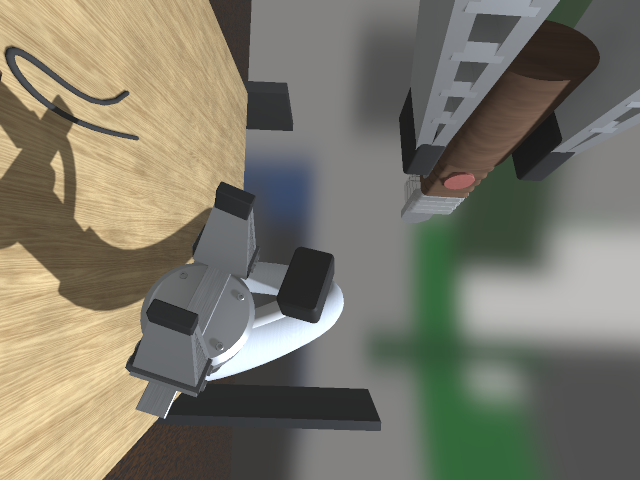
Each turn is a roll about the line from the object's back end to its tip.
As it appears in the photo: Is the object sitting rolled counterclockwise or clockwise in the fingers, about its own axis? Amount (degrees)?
1 degree clockwise

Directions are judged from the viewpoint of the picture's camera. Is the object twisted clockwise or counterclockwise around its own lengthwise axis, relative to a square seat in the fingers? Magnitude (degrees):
1 degree clockwise

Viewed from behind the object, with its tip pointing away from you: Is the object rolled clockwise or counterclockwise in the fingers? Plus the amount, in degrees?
1 degree clockwise
